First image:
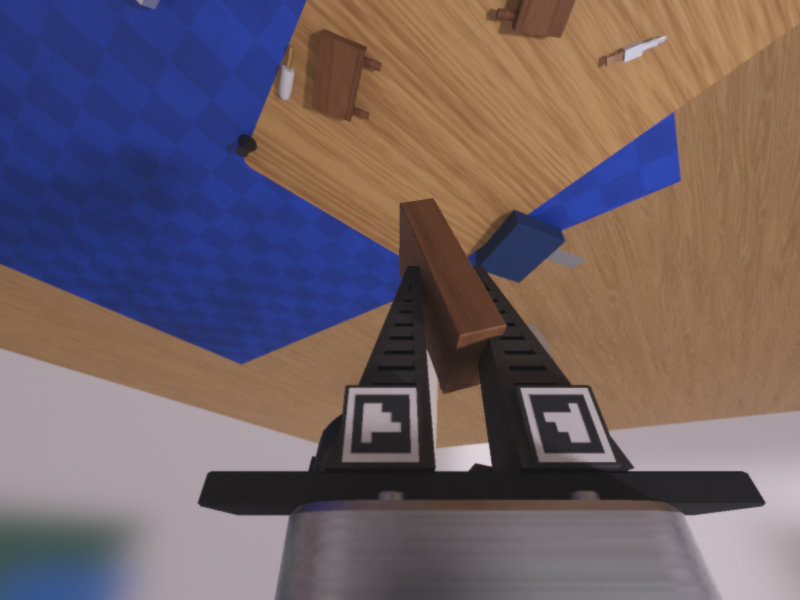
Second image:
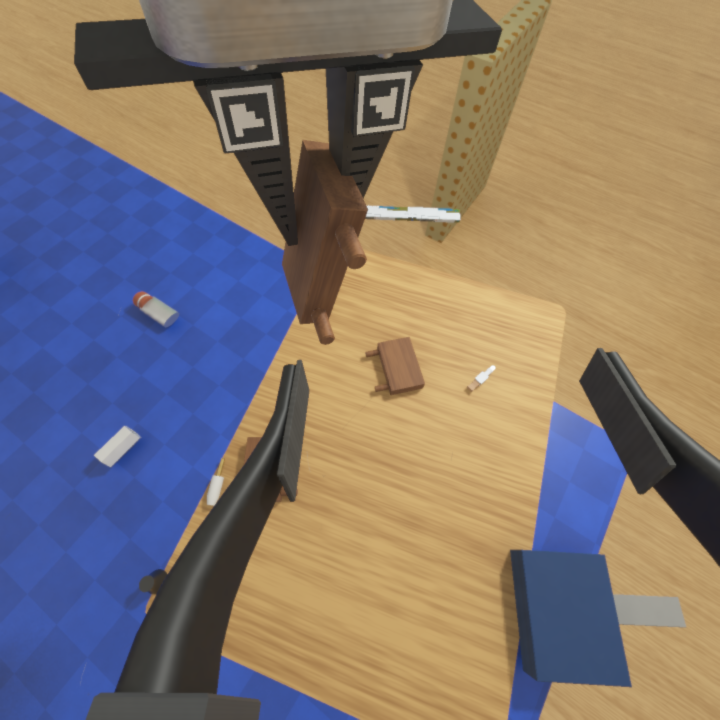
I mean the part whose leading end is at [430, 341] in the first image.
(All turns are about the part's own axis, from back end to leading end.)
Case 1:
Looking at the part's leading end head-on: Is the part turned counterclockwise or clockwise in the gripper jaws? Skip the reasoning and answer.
clockwise

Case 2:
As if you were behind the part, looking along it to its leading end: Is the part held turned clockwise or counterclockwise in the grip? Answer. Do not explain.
counterclockwise

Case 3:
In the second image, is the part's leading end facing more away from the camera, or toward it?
toward

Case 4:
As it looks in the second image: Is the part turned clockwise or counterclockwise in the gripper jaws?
clockwise
